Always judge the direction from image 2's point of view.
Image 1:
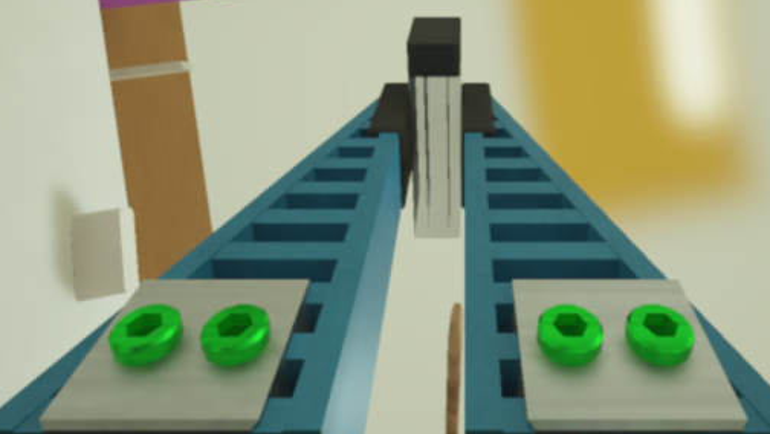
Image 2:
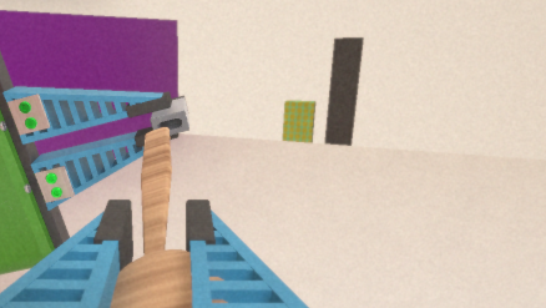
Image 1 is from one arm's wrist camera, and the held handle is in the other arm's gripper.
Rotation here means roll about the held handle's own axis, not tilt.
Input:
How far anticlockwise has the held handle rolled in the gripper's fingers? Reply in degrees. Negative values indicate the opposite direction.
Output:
+18
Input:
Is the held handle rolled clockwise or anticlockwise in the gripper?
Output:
Anticlockwise
